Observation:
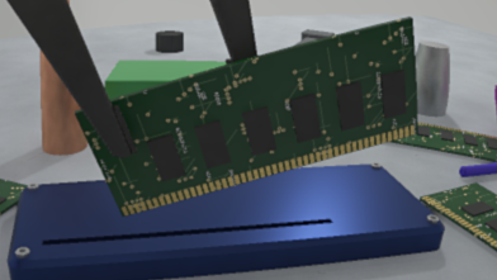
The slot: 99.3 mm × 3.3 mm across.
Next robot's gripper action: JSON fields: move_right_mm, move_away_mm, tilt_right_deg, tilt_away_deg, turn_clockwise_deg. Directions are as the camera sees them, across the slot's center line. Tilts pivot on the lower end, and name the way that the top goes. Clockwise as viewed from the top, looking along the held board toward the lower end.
{"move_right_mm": -24.4, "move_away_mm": 0.8, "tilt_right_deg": 14, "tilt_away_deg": 16, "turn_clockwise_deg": -5}
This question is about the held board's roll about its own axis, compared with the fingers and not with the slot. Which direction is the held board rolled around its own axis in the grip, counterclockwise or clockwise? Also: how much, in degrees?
Clockwise, 11.7 degrees
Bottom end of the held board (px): (272, 173)
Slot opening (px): (193, 231)
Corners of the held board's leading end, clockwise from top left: (130, 212), (409, 133), (411, 136), (130, 215)
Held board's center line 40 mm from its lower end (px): (246, 60)
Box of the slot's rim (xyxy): [44, 218, 331, 245]
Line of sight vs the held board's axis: 50.3 degrees
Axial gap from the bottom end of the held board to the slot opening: 2.30 cm
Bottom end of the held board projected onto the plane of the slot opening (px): (267, 237)
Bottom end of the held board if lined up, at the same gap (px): (194, 168)
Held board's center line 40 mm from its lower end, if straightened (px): (281, 45)
